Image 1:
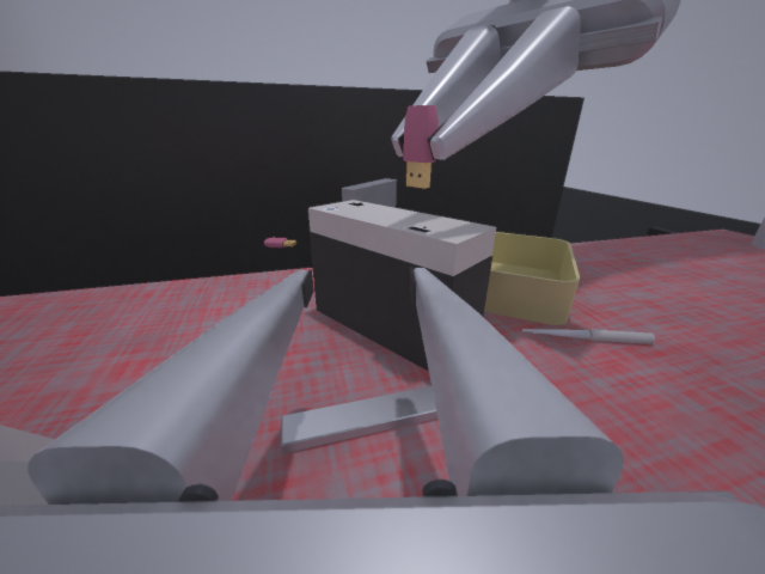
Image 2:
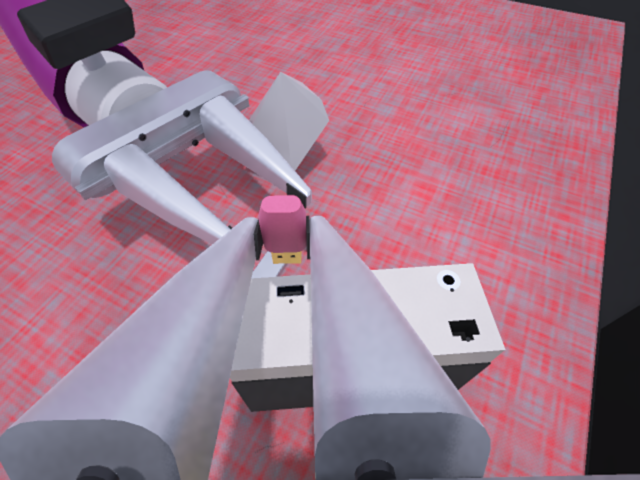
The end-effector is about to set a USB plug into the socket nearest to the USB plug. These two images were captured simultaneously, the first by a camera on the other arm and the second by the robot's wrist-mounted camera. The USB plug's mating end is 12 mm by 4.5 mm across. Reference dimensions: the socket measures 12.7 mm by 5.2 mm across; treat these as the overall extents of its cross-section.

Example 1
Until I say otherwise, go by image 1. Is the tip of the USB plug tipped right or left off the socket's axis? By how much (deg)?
0°

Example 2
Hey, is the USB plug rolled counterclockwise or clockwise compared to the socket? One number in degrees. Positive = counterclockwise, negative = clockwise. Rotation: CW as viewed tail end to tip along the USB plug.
-3

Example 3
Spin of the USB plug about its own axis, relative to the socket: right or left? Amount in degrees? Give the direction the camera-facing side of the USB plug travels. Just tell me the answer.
Left, 3°

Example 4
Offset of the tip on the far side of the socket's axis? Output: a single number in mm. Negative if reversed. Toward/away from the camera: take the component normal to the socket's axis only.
-2.5

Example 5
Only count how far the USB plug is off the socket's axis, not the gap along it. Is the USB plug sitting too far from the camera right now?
No
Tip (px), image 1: (417, 186)
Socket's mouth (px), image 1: (418, 229)
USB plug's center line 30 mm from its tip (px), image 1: (421, 120)
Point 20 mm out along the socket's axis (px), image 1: (420, 191)
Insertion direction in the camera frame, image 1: [-0.01, 0.90, 0.43]
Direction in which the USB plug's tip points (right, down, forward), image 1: [-0.01, 0.90, 0.43]
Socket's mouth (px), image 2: (290, 290)
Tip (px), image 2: (287, 259)
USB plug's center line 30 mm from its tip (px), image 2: (282, 214)
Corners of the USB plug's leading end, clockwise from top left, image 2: (273, 255), (301, 254), (301, 263), (272, 264)
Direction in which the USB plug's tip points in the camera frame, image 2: [0.01, 0.58, 0.82]
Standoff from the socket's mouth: 22.9 mm
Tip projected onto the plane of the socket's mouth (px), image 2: (290, 285)
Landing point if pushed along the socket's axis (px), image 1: (415, 230)
